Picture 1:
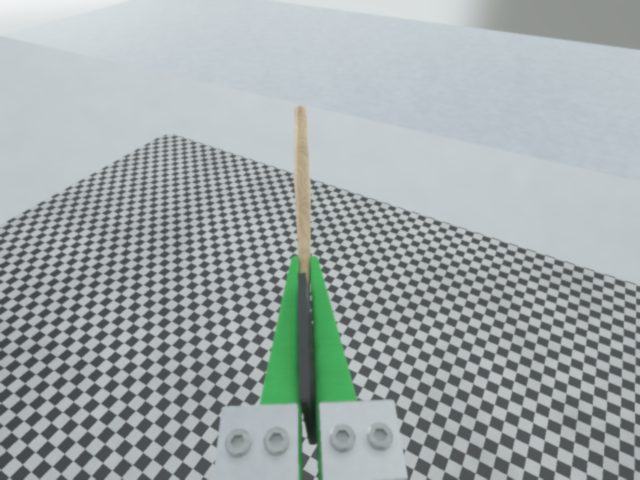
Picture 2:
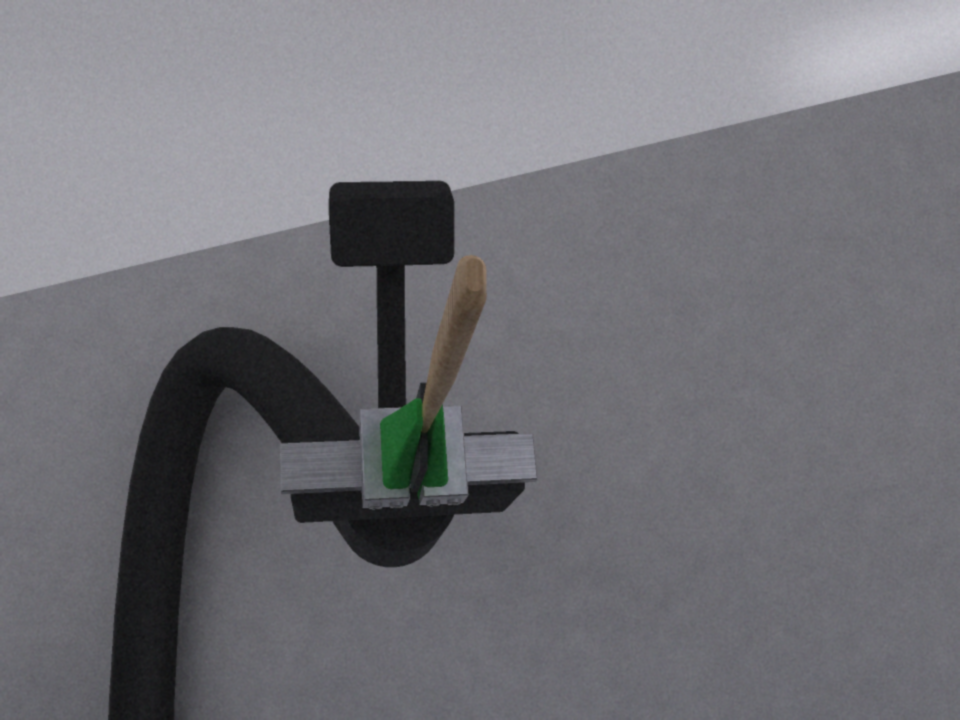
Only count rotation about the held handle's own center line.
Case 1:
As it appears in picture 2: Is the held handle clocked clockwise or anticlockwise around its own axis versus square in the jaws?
clockwise
